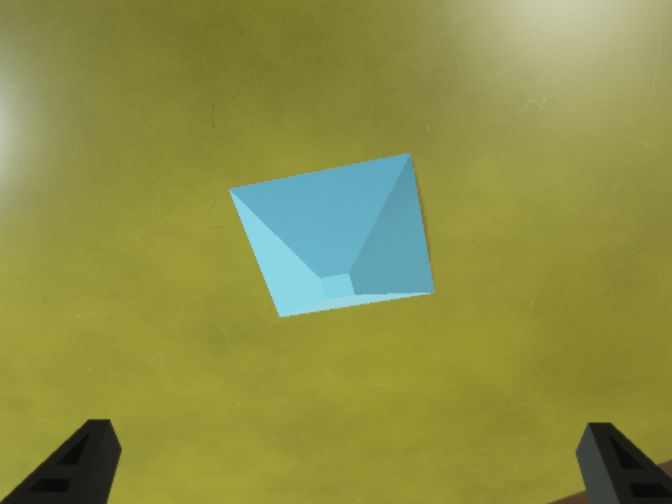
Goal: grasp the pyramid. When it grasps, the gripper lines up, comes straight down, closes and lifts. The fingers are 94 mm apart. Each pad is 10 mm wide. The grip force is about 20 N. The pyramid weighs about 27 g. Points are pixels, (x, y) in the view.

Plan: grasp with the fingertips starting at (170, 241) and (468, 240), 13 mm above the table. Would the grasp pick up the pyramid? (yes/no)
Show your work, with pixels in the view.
Way in: clear.
The fingers overlap it by 8 mm from their tips.
They meet a corner or a slope.
That's too steep for friction to hold.
Answer: no
